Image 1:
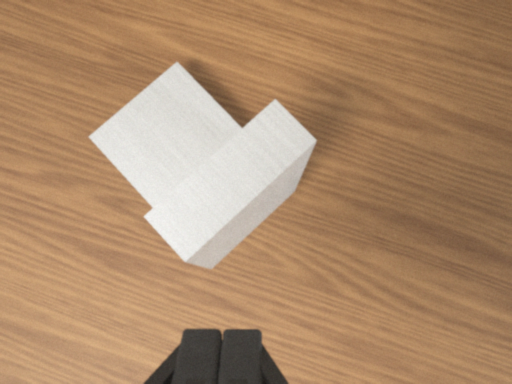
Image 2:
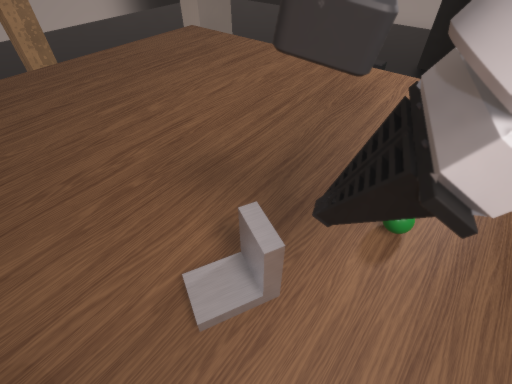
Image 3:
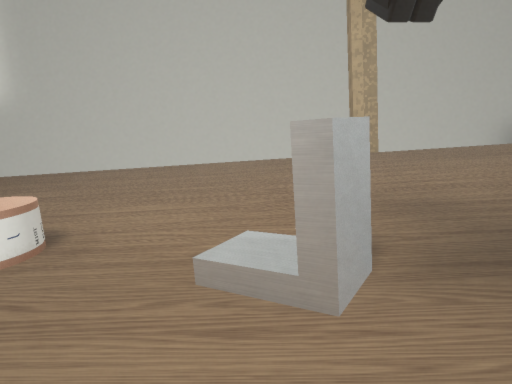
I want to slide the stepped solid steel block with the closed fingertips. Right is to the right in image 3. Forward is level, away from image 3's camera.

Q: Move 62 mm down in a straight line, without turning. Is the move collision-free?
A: Yes.
